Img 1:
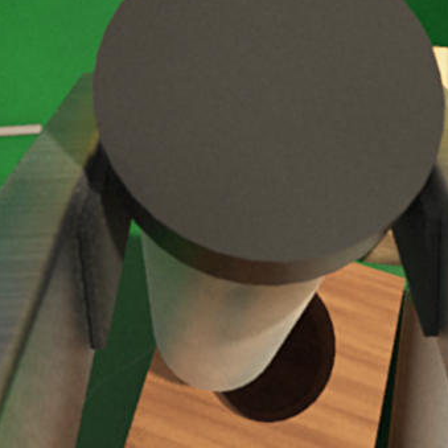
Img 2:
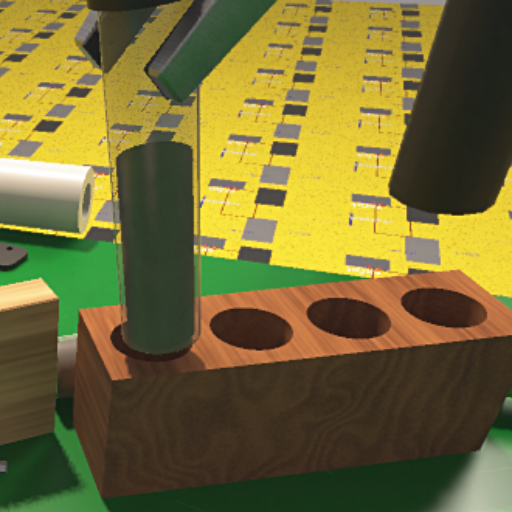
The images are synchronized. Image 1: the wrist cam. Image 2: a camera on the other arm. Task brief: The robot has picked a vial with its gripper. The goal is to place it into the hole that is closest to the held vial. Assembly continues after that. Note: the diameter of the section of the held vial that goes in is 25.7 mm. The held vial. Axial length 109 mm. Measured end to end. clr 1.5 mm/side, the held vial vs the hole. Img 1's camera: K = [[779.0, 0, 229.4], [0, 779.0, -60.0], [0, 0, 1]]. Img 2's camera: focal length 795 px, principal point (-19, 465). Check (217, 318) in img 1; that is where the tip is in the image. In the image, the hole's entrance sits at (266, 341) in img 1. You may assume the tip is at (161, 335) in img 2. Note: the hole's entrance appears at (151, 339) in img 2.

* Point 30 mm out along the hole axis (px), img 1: (266, 334)
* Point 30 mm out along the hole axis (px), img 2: (161, 260)
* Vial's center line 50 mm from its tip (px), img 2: (155, 189)
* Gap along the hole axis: 7.9 mm
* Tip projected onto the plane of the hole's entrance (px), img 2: (158, 355)
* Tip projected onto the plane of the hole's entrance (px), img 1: (219, 321)

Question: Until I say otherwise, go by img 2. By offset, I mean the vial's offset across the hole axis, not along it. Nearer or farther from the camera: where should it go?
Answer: farther

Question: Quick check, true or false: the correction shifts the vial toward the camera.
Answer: False

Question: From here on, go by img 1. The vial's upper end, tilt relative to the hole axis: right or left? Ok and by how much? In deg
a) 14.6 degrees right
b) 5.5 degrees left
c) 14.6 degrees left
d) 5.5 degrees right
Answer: d
